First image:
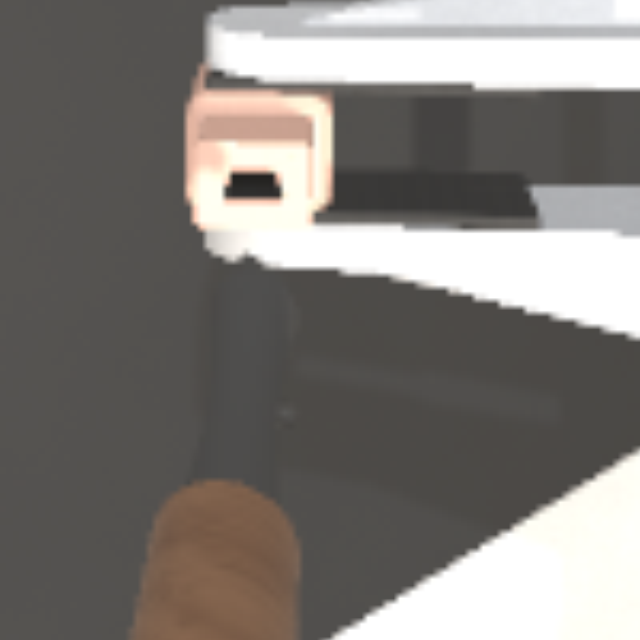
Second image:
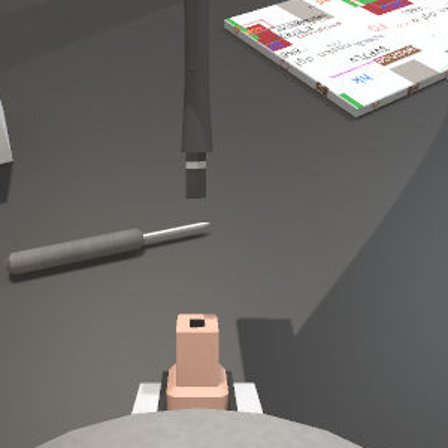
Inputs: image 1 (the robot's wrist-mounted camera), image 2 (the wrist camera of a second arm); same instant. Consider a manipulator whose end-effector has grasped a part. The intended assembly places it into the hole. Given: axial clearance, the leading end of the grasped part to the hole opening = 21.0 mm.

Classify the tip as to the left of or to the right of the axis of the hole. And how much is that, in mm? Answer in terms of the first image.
1.3 mm right
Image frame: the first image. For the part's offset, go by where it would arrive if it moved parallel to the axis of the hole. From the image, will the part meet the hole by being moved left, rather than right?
Yes
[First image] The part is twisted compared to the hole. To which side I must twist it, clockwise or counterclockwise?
Counterclockwise
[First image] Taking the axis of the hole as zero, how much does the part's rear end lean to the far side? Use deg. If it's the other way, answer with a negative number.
0
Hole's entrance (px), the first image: (253, 186)
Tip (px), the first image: (258, 275)
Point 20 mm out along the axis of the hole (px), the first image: (240, 269)
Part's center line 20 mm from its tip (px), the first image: (245, 384)
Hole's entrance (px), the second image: (197, 323)
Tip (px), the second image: (197, 197)
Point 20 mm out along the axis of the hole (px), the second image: (197, 203)
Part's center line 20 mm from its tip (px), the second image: (196, 77)
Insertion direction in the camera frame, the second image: [0.00, 1.00, -0.03]
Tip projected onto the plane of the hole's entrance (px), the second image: (197, 325)
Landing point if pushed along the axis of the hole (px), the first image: (270, 187)
